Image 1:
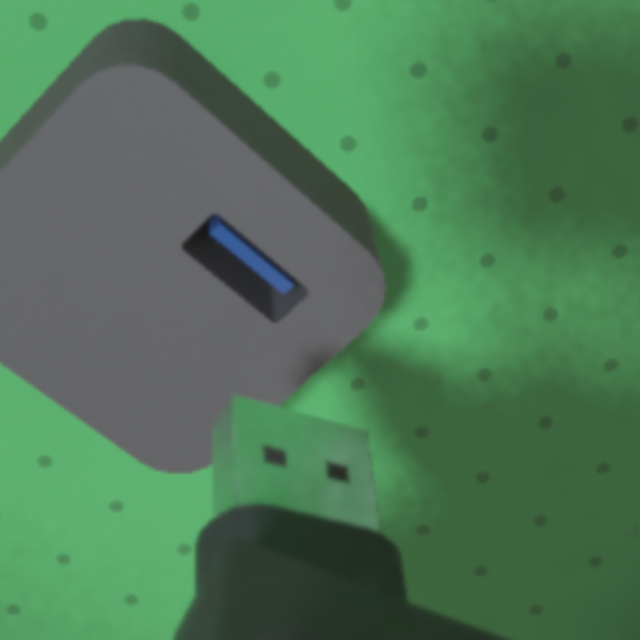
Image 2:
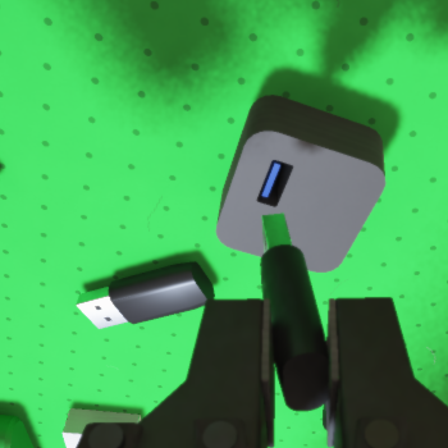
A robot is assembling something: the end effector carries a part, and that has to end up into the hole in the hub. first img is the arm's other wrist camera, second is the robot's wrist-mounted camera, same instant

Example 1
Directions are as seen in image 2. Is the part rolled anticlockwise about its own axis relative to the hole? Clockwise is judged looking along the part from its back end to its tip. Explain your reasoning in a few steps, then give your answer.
Across its tip, its midline runs from (262, 239) to (285, 237)
Matched to the hole, that would run from (263, 236) to (284, 240)
So it's rolled about 20° anticlockwise
=> Yes

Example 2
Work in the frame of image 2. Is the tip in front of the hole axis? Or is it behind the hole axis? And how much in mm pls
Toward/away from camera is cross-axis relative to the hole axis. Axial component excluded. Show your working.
Image 2: tip at (274, 238), hole at (274, 184)
Image 1: tip at (290, 428), hole at (245, 269)
Let g be the gap along the axis, d the offset away from image 2's camera, and s the offset to the right in image 2
s ≈ 0.9 mm
In image 2 it looks 10.6 mm out along the axis: 0.61 g + 0.79 d = 10.6
In image 1 it looks 12.9 mm out along the axis: 0.46 g - 0.45 d + 0.77 s = 12.9
Solving: g = 22.6 mm, d = -4.0 mm
=> 4.0 mm in front

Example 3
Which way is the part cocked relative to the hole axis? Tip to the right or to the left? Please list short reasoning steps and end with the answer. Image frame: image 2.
Tip at (274, 238)
30 mm back along its center line: (297, 343)
If it were straight, that would be at (264, 356)
The difference has a component of 31.8 px to the right
At about 5.85 px/mm, that's 31.8 / 5.85 = 5.4 mm
Its back end leans asin(5.4 / 30) = 10° that way, so its tip points to the left
=> Left

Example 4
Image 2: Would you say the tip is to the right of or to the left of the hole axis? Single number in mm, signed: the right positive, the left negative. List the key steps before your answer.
Tip at (274, 238), hole at (274, 184)
Gap along the axis ≈ 22.6 mm
Pushed straight in, it lands at (279, 169)
Its miss has a component of 4.0 px to the right
Scale that way ≈ 4.47 px/mm
Offset = 4.0 / 4.47 = 0.9 mm
=> 0.9

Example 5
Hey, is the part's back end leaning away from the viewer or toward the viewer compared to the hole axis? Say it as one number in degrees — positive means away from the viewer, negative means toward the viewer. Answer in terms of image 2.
-7

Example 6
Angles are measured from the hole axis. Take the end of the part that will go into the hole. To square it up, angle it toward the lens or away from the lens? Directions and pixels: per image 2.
Toward the lens
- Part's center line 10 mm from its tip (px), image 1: (297, 526)
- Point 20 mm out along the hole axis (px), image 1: (249, 382)
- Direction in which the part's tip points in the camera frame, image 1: [-0.08, -0.68, 0.73]
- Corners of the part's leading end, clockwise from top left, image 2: (261, 214), (284, 212), (286, 261), (264, 263)
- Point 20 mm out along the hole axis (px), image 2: (269, 244)
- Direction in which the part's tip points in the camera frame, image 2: [-0.16, -0.71, 0.69]
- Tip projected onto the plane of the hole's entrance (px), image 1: (279, 295)
